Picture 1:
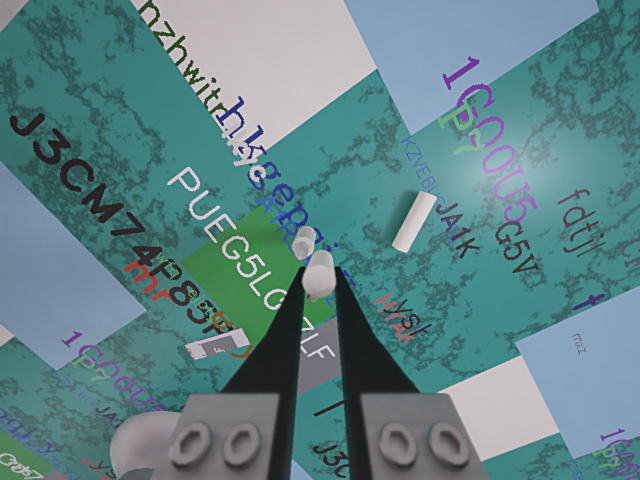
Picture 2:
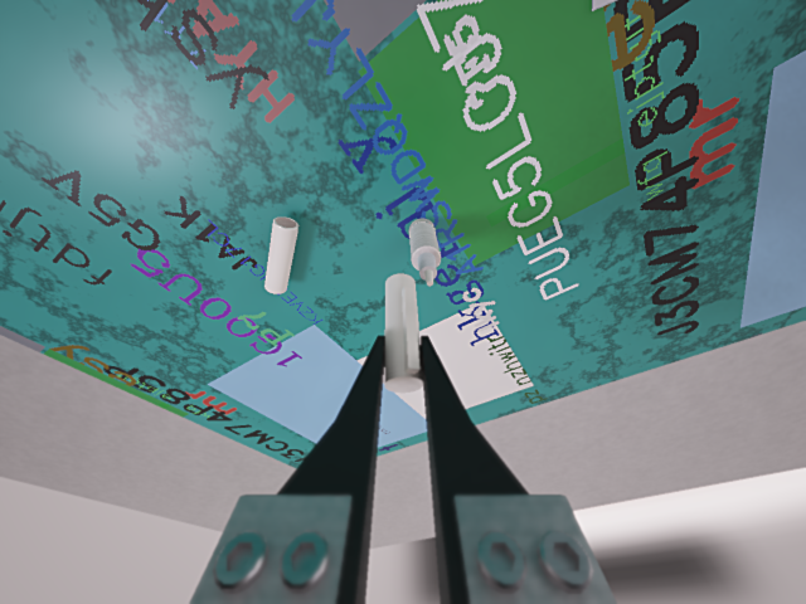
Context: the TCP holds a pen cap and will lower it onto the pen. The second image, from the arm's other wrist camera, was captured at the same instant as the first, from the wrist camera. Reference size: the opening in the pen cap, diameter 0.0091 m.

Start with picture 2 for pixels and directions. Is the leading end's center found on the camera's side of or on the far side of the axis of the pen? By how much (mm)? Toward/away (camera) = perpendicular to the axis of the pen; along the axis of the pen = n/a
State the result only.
2 mm to the camera's side

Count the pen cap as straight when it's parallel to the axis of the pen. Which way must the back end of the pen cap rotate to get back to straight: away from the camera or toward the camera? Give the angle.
Toward the camera, 12°

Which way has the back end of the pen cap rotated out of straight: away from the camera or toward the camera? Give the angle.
Away from the camera, 12°
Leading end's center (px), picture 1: (321, 260)
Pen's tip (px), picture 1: (300, 258)
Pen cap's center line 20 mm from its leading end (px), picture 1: (320, 268)
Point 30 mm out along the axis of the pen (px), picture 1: (292, 285)
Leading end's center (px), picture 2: (400, 283)
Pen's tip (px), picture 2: (430, 283)
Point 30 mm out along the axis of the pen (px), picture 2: (439, 340)
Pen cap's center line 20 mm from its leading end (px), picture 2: (401, 327)
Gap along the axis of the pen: 1 mm
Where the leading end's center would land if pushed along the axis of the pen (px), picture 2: (400, 282)
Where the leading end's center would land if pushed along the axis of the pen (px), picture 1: (321, 259)
